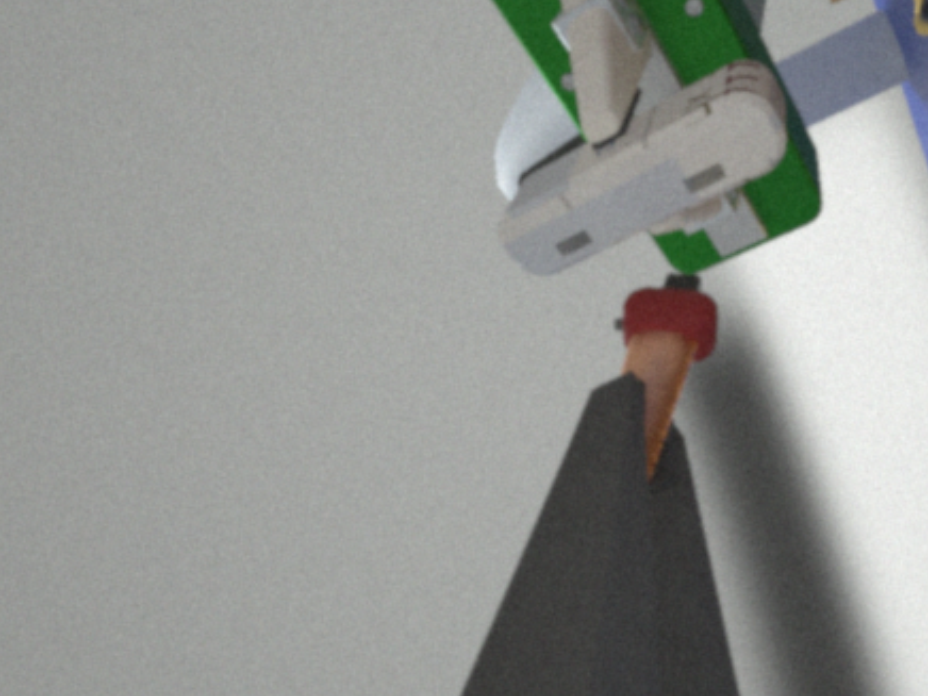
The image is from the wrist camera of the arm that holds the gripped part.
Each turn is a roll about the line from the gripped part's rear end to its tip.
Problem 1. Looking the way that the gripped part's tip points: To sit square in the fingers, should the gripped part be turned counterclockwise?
Yes
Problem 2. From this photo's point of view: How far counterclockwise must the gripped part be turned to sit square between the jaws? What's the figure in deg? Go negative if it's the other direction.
31
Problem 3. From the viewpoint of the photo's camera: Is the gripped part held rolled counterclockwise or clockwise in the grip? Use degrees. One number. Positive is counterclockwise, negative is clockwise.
-31
